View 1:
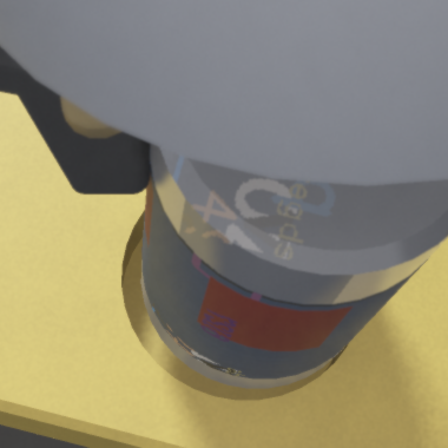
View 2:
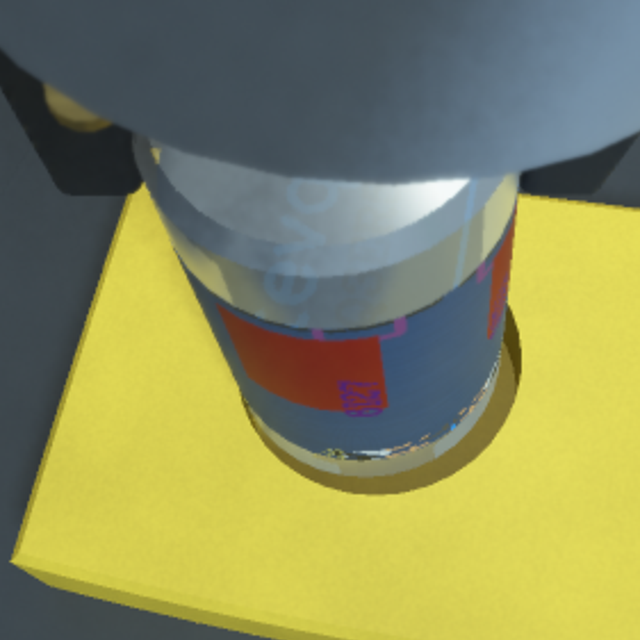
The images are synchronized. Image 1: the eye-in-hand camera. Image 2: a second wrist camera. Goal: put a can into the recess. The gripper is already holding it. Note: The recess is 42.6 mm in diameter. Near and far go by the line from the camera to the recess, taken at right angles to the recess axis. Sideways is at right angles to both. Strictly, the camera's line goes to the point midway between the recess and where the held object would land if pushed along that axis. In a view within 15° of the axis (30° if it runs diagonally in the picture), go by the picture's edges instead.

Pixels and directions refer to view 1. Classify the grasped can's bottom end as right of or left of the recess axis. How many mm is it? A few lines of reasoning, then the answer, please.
Bottom at (253, 278), recess at (244, 276)
Gap along the axis ≈ 0.2 mm
Pushed straight in, it lands at (252, 278)
Its miss has a component of 8.2 px right
Scale that way ≈ 5.75 px/mm
Offset = 8.2 / 5.75 = 1.4 mm
=> right, 1.4 mm

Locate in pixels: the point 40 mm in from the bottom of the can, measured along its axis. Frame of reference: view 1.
(290, 193)

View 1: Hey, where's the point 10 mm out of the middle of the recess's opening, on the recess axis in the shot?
(252, 259)

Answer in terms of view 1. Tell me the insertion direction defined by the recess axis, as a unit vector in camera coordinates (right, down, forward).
[-0.14, 0.39, 0.91]

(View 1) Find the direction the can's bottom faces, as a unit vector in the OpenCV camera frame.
[-0.14, 0.39, 0.91]

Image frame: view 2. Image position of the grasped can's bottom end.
(368, 355)

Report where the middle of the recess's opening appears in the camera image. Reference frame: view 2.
(378, 357)

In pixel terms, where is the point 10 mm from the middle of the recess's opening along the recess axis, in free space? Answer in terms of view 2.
(374, 330)

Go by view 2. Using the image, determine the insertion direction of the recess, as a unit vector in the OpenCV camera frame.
[0.14, 0.53, 0.84]

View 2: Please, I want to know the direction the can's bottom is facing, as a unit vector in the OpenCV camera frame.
[0.14, 0.53, 0.84]

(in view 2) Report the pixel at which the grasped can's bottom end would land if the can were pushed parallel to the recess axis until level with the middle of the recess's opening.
(368, 355)
